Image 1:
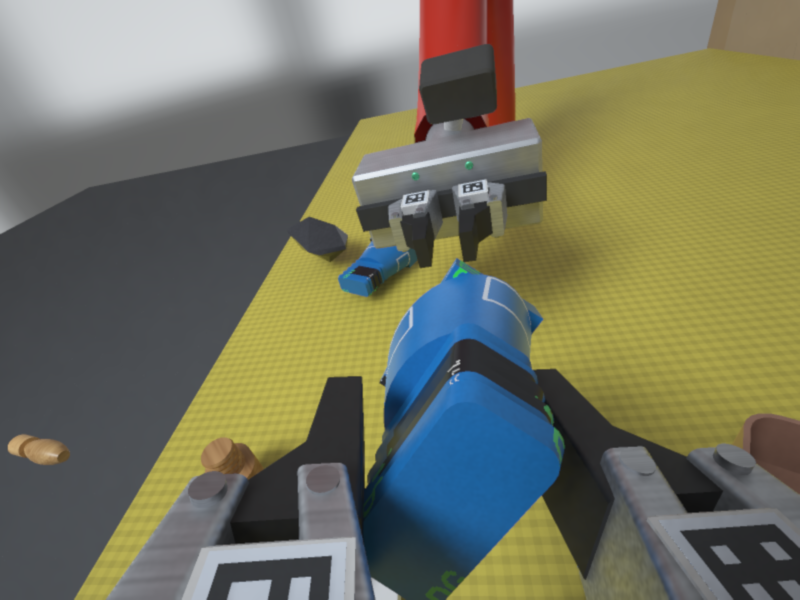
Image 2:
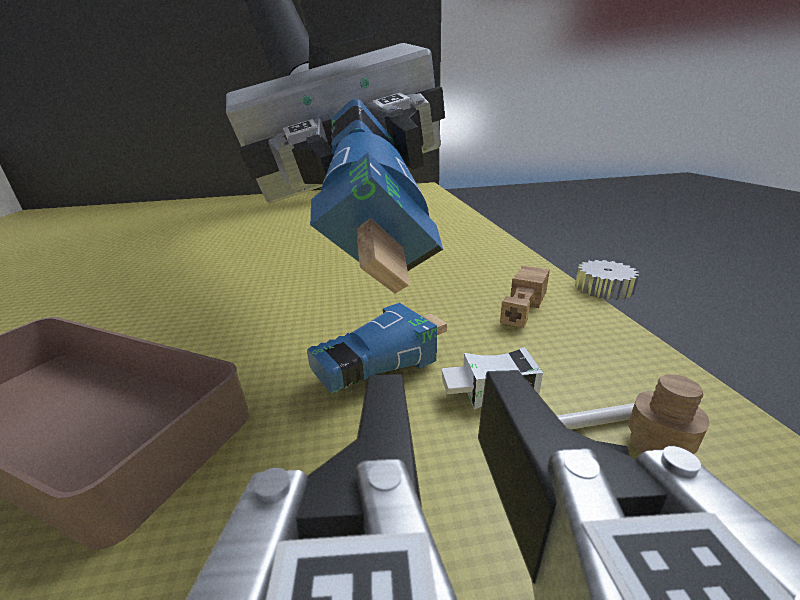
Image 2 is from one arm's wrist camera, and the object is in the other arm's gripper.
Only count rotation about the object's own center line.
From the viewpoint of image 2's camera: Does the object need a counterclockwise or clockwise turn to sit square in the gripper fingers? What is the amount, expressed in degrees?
clockwise, 31 deg
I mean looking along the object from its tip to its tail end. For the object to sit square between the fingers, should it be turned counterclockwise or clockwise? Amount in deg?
clockwise, 31 deg
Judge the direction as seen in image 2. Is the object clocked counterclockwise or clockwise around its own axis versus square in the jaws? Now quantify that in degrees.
counterclockwise, 31 deg
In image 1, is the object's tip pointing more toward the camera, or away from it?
away
